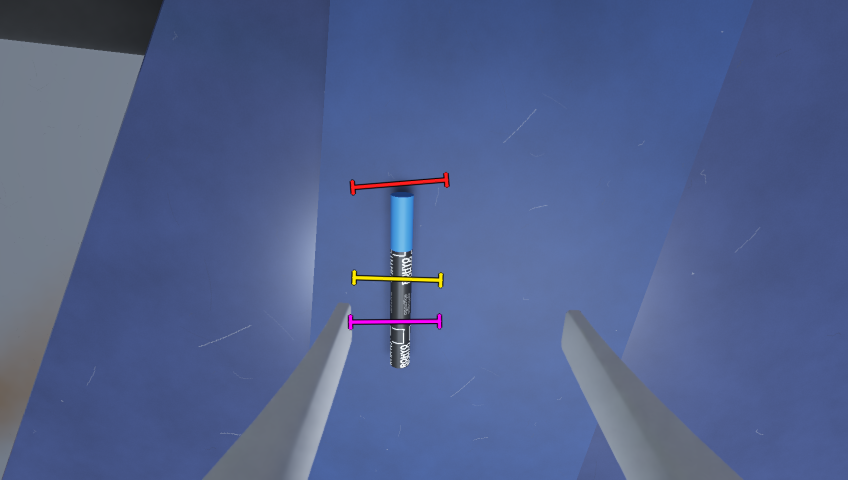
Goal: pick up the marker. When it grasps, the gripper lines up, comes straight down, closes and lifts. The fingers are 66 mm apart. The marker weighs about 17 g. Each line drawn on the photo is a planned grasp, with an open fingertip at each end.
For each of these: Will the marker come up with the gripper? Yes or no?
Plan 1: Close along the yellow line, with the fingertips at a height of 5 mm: Yes
